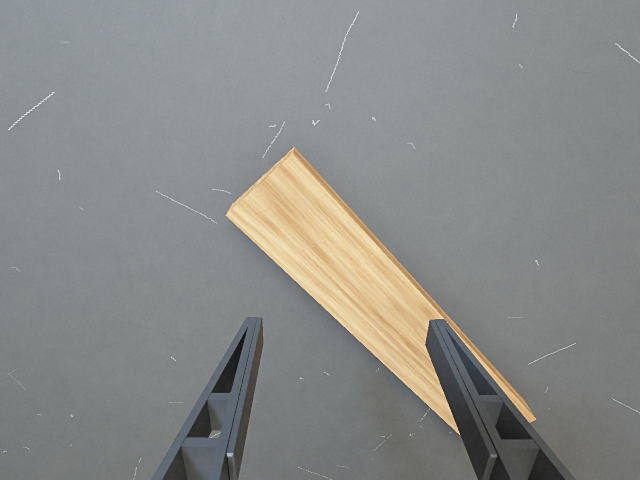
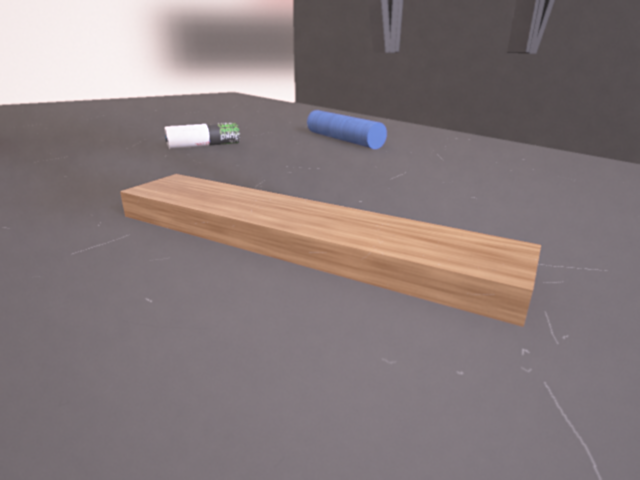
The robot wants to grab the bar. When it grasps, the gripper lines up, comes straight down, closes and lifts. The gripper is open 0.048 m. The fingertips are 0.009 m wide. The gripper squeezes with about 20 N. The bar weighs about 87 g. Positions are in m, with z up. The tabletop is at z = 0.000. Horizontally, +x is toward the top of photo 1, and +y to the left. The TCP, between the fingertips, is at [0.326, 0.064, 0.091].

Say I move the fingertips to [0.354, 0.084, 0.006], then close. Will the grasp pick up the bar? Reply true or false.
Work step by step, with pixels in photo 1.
Open fingertips: [239, 166] and [342, 168]
Their height above the table: 0.006 m
Way in: clear.
The fingers overlap it by 0.009 m from their tips.
They meet a corner or a slope.
That's too steep for friction to hold.
Answer: false

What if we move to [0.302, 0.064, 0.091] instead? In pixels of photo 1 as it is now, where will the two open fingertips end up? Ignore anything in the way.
[267, 390] and [418, 392]

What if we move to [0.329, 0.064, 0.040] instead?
[278, 245] and [395, 247]
